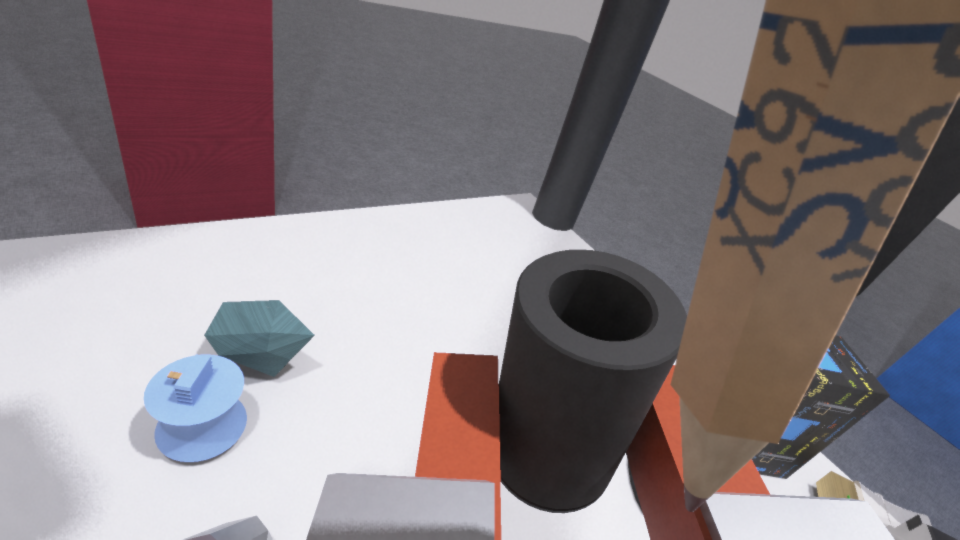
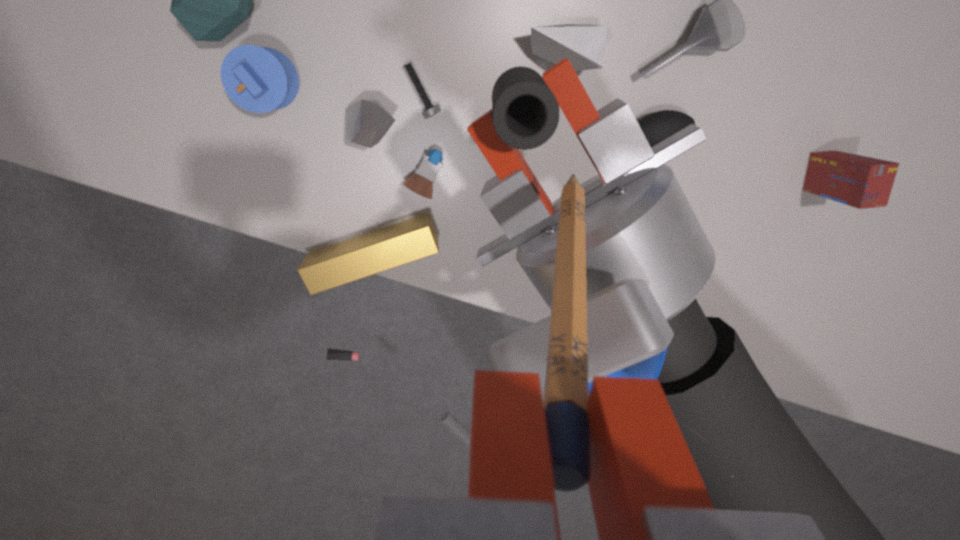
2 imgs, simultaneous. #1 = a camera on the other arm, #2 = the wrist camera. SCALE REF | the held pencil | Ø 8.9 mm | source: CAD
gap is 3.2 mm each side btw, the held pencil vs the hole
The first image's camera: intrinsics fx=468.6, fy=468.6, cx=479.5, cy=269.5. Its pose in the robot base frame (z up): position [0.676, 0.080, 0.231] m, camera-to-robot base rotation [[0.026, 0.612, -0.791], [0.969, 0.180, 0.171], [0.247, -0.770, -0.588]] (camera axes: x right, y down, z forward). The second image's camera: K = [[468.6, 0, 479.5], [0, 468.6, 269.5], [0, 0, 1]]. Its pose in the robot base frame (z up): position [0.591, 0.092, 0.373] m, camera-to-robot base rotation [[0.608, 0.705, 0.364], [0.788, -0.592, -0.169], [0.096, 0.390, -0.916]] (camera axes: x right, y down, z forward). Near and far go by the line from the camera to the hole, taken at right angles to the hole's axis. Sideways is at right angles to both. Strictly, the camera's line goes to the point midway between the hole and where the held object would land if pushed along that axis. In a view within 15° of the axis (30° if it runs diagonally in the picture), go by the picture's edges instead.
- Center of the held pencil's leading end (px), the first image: x=690, y=507
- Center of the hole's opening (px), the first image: x=601, y=299
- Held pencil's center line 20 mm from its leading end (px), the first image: x=742, y=368
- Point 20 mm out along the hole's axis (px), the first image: x=642, y=177
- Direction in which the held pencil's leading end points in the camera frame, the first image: [0.08, 0.80, 0.59]
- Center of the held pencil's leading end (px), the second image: x=573, y=175
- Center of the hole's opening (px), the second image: x=526, y=116
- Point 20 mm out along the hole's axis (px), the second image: x=530, y=129
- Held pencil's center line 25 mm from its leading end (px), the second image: x=572, y=201
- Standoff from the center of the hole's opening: 0.2 mm
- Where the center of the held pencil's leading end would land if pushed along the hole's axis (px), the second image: x=573, y=174
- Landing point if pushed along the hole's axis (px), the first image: x=689, y=508
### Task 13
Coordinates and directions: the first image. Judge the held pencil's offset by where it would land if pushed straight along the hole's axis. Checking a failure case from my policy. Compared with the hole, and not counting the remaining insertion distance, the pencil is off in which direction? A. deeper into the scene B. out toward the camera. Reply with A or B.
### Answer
B
